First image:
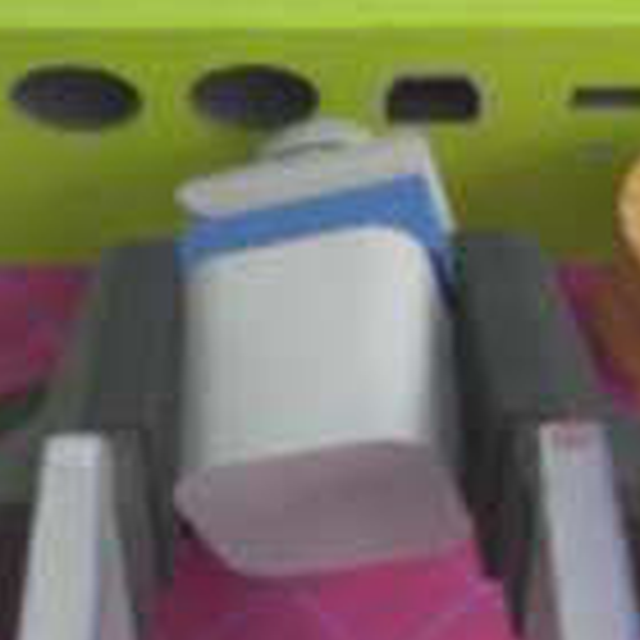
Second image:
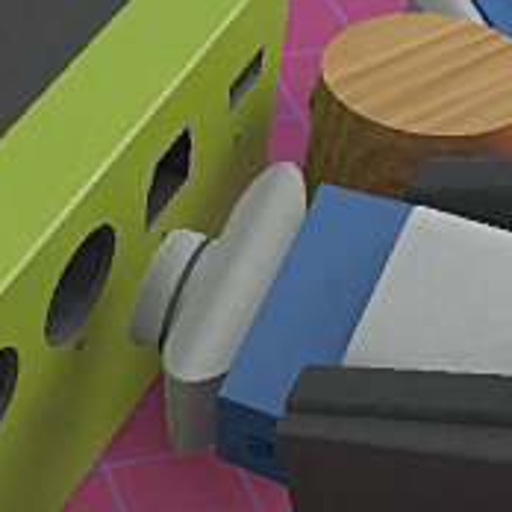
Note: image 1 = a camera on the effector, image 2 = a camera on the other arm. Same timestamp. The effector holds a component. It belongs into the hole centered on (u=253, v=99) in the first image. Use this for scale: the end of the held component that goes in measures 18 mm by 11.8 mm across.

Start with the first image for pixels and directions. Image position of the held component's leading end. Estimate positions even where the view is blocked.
(316, 149)
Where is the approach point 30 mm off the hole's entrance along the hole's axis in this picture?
(244, 253)
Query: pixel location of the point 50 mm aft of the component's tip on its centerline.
(324, 437)
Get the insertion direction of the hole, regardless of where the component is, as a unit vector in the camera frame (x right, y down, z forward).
[0.01, -0.80, 0.60]
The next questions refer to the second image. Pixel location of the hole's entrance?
(81, 285)
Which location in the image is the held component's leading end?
(154, 284)
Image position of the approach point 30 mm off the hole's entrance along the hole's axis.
(294, 359)
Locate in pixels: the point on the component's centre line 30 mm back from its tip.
(366, 353)
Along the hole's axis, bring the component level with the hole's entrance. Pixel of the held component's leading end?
(112, 270)
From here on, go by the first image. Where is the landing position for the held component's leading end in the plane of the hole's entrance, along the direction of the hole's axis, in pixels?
(316, 119)
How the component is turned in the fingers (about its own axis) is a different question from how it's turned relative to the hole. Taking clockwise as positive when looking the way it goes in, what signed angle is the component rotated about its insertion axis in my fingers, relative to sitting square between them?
-15.6°
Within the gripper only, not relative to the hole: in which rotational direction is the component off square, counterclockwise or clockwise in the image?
Counterclockwise
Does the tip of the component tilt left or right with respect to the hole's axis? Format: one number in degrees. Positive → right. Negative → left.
-2.0
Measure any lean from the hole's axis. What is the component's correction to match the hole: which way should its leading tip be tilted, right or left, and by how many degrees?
Right, 2.0 degrees
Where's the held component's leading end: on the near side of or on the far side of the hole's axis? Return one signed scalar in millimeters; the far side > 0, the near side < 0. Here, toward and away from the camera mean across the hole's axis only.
3.5
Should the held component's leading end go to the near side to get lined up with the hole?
Yes
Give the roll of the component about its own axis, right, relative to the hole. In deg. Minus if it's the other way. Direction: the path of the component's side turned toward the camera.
-15.6
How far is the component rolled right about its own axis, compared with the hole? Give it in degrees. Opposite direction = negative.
-15.6
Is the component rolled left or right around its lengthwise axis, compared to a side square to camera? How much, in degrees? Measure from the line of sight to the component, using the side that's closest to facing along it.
Left, 15.6 degrees
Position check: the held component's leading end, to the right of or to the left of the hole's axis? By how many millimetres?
Right, 9.6 mm
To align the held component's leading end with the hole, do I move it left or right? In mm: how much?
Left, 9.6 mm
